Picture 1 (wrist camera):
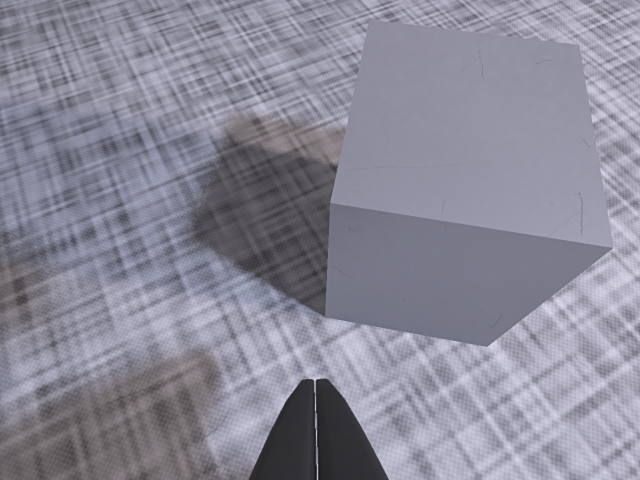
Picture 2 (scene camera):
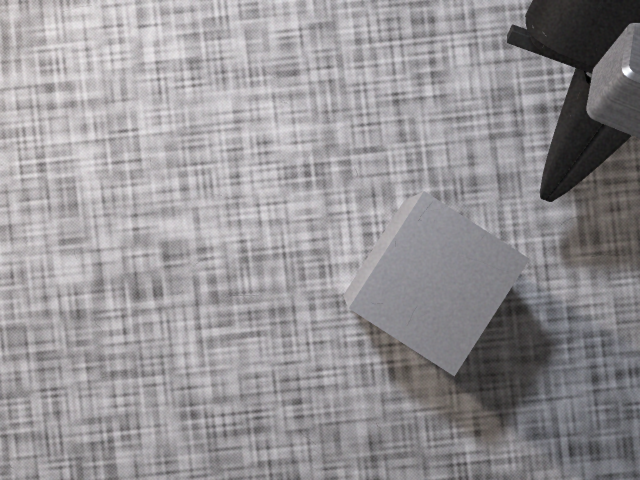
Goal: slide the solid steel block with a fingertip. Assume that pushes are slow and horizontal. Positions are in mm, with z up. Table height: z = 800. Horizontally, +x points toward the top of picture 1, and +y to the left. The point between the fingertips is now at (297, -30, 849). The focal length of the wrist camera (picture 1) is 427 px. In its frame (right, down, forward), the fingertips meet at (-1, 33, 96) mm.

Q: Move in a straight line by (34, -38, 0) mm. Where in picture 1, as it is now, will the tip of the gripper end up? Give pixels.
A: (458, 253)

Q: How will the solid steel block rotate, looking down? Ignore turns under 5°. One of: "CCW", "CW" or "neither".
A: CCW

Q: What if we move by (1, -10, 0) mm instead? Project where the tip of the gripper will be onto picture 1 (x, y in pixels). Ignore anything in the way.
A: (360, 384)

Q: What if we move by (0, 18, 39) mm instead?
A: (190, 336)

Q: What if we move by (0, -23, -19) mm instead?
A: (401, 401)

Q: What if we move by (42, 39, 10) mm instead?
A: (160, 204)

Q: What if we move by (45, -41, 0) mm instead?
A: (463, 218)

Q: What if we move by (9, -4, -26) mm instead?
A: (330, 371)
